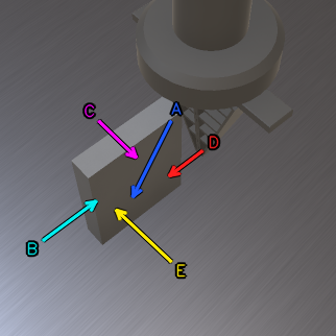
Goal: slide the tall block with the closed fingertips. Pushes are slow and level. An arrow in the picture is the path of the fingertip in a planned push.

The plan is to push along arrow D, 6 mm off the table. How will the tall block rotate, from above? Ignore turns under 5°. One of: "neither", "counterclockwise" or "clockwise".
neither
